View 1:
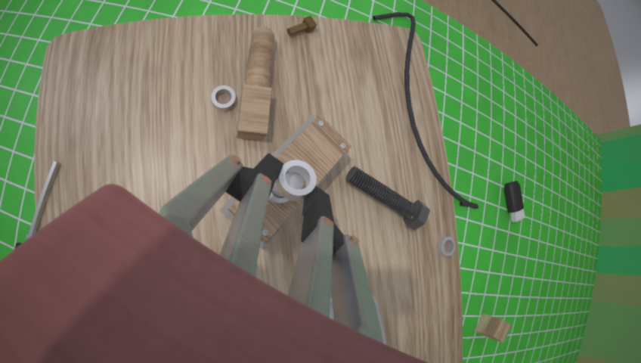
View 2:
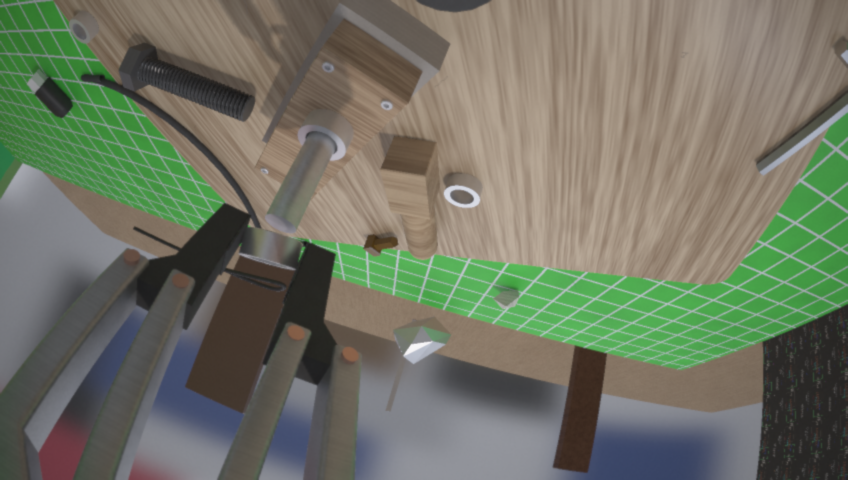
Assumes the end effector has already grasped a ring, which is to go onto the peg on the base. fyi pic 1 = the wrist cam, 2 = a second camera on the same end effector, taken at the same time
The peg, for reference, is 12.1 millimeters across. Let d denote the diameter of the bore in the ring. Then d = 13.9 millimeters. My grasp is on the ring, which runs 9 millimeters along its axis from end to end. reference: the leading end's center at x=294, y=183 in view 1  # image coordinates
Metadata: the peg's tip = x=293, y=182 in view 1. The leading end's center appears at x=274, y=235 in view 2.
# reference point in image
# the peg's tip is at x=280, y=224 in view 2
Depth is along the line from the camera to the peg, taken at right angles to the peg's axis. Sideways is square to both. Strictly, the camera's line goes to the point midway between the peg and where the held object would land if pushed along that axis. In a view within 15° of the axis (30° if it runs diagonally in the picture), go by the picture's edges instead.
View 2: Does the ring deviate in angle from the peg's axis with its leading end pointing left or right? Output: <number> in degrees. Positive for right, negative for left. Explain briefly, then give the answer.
Leading end at x=274, y=235
10 mm back along its center line: x=266, y=264
If it were straight, that would be at x=262, y=261
The difference has a component of 4.9 px right
At about 2.97 px/mm, that's 4.9 / 2.97 = 1.6 mm
Its back end leans asin(1.6 / 10) = 9° that way, so its leading end points left
So: -9
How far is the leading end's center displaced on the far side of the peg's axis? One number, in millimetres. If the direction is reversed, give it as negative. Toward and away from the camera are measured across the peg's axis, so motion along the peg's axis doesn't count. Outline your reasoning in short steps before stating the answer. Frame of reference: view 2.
View 2: leading end at x=274, y=235, peg at x=280, y=224
View 1: leading end at x=294, y=183, peg at x=293, y=182
Let g be the gap along the axis, d the offset away from view 2's camera, and s the offset to the right in view 2
s ≈ -0.1 mm
In view 2 it looks 4.5 mm out along the axis: 0.93 g + 0.37 d = 4.5
In view 1 it looks 0.1 mm out along the axis: 0.26 g + 0.85 d - 0.46 s = 0.1
Solving: g = 5.5 mm, d = -1.6 mm
So: -1.6
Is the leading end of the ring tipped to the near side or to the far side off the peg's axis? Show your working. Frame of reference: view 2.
If it were straight, the ring would be seen about 70° from end-on
It's seen about 83° from end-on
Its back end leans 83 - 70 = 13° to the far side, so its leading end points to the near side
So: near side
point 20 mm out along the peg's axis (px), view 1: x=302, y=178
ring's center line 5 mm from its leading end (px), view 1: x=296, y=180
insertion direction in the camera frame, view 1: [-0.32, 0.11, 0.94]
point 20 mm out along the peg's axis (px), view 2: x=256, y=275
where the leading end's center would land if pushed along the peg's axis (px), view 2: x=280, y=222
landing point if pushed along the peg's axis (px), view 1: x=291, y=184
